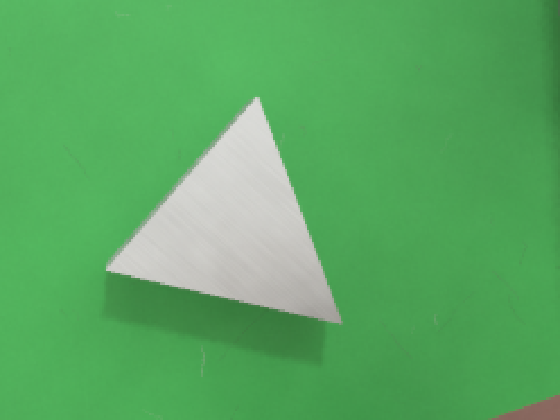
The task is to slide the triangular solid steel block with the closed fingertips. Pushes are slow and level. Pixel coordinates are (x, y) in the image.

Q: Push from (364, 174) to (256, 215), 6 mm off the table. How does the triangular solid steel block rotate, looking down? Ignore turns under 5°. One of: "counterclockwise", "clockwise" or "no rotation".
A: no rotation
